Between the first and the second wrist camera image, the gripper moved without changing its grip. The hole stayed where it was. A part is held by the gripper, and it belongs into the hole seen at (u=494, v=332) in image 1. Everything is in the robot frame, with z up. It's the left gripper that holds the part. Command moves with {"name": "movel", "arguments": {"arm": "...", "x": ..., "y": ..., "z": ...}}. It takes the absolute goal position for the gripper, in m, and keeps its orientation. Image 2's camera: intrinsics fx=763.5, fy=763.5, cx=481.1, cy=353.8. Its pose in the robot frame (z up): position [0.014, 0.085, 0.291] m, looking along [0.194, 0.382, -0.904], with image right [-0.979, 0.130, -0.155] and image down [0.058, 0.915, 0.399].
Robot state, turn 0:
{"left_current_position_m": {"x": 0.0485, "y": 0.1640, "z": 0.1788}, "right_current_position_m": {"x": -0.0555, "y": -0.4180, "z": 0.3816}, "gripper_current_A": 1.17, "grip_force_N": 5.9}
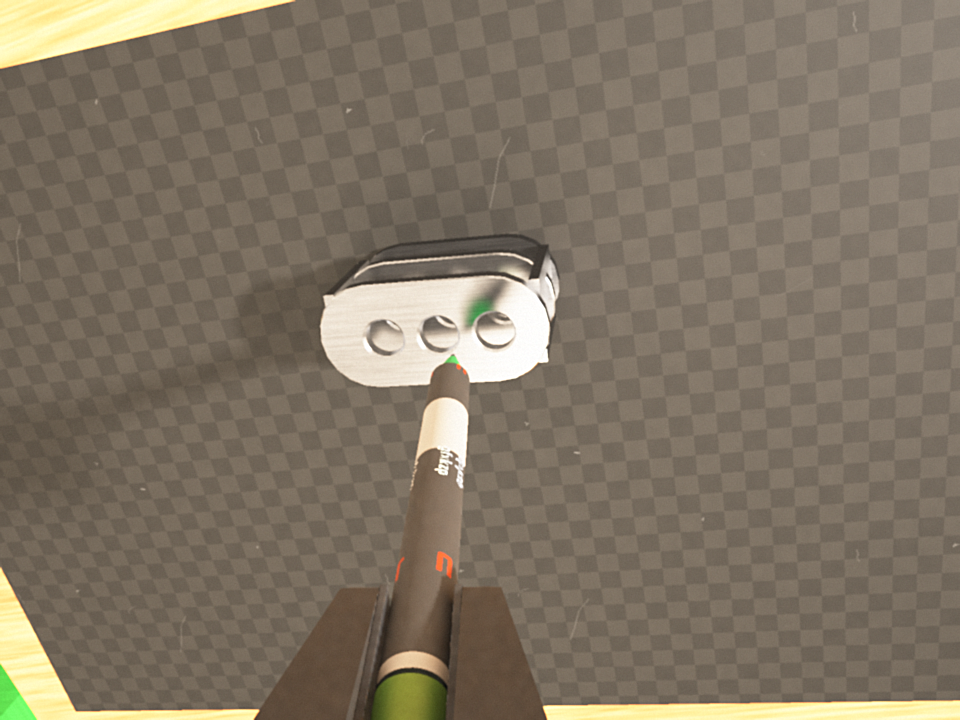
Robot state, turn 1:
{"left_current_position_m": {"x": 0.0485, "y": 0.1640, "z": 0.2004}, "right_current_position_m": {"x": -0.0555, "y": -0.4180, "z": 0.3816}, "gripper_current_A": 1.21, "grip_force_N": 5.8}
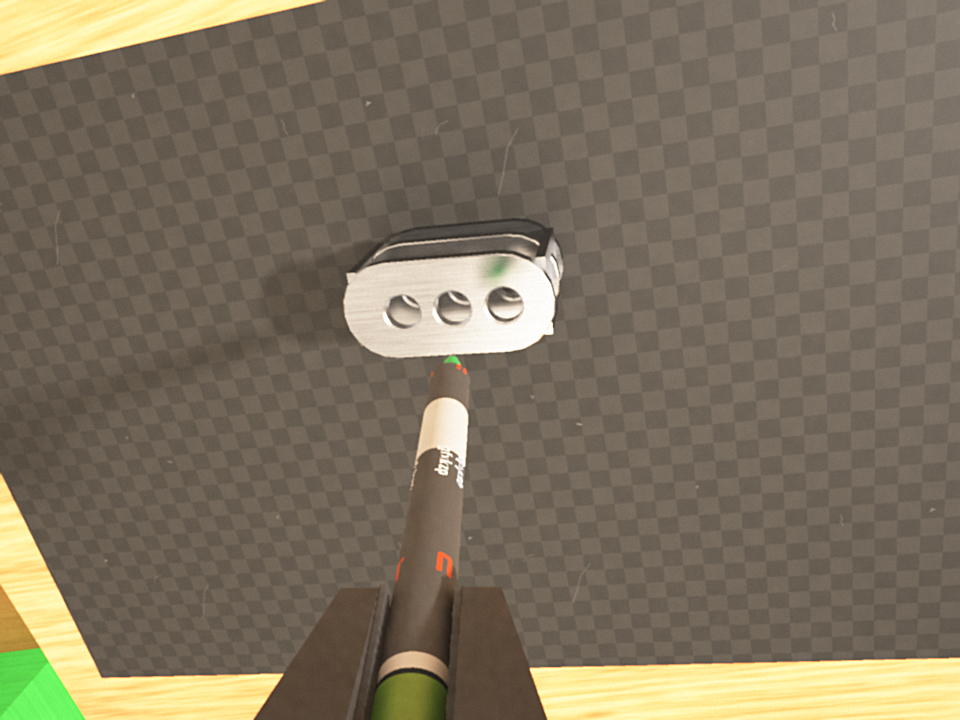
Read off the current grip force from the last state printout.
5.8 N
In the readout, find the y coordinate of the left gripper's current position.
0.1640 m
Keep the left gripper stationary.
{"name": "movel", "arguments": {"arm": "left", "x": 0.0485, "y": 0.1640, "z": 0.2004}}
